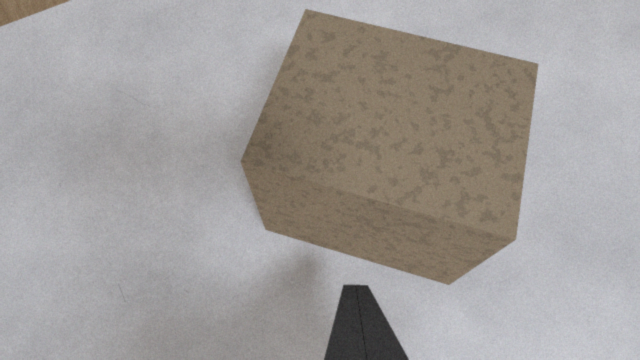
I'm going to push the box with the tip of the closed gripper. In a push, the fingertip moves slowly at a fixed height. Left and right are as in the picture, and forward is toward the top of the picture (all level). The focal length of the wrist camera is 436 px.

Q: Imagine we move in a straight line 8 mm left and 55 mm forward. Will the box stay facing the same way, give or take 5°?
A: No.

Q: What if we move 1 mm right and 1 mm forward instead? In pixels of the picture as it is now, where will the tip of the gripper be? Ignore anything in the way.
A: (359, 291)
